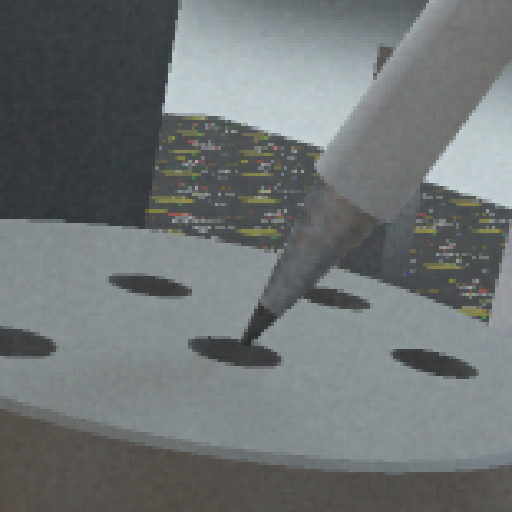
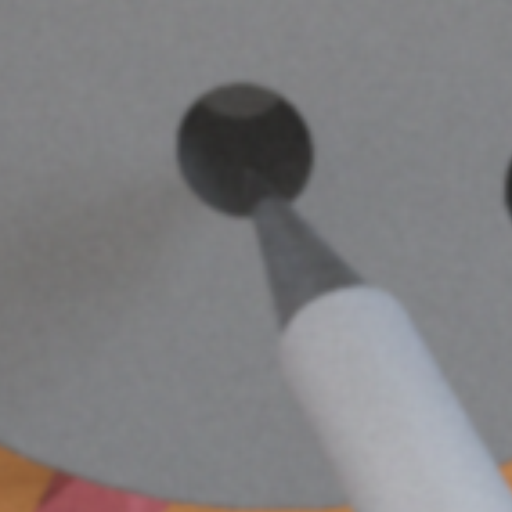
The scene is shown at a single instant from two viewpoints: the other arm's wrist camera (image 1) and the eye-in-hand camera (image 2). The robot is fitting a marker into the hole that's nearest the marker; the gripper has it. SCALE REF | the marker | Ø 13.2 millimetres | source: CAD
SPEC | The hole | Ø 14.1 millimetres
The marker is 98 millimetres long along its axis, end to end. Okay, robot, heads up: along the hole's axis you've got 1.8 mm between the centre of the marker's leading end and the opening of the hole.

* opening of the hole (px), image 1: (235, 351)
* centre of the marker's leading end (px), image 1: (244, 343)
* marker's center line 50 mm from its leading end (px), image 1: (449, 59)
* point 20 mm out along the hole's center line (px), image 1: (259, 216)
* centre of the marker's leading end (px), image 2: (249, 173)
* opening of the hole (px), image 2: (245, 152)
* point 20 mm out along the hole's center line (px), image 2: (251, 215)
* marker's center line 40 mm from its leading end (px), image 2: (392, 431)
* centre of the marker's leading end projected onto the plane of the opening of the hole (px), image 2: (248, 168)
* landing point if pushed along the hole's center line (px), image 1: (242, 355)
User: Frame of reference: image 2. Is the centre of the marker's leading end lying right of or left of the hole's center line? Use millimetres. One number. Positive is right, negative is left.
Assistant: 0
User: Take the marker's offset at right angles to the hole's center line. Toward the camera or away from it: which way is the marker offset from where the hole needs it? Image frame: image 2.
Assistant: Away
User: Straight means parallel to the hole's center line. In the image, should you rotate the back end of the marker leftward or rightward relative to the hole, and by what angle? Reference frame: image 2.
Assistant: Leftward, 15.4°
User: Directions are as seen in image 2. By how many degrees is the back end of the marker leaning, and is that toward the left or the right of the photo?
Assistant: 15.4°, toward the right.
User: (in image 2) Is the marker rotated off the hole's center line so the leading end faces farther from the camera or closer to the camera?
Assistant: closer
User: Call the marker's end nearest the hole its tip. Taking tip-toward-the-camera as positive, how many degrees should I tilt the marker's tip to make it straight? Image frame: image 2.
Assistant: -19.7 degrees
